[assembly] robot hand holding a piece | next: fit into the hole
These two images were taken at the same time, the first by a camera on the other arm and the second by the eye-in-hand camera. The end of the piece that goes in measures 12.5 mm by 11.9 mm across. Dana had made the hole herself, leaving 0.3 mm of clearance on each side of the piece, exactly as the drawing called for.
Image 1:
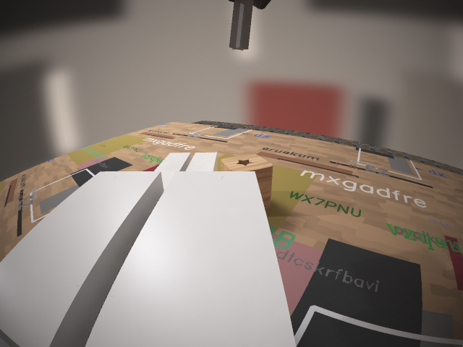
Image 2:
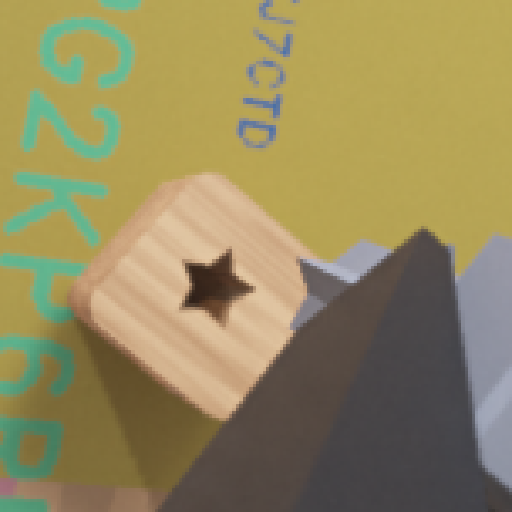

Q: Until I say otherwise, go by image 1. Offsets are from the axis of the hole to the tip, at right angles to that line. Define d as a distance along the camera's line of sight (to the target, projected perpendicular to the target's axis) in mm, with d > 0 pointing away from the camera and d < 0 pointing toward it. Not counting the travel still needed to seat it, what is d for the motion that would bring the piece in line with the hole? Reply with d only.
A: 1.3
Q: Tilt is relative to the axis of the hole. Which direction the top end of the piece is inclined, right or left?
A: It is inclined to the right.
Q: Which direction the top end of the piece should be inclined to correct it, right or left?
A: It should be inclined to the left.
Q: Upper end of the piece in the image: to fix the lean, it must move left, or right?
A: left
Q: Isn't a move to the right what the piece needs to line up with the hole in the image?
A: Yes
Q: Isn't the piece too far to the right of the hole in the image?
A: No
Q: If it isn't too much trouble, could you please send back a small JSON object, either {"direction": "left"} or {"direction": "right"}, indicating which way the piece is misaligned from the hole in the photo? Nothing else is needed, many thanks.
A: {"direction": "left"}
